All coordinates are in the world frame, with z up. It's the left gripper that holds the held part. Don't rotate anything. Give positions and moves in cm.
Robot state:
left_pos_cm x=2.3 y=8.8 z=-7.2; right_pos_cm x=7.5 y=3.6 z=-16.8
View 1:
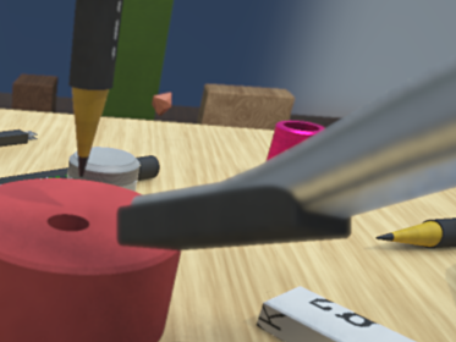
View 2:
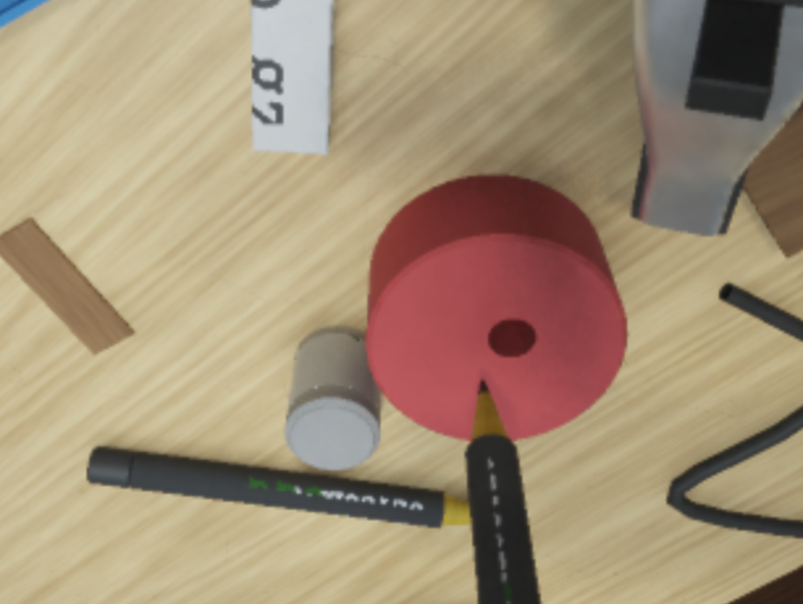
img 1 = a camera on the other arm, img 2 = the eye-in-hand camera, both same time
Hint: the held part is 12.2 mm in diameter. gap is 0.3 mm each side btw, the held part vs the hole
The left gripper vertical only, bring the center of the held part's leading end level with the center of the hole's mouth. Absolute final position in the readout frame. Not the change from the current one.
x=2.3 y=8.8 z=-8.3
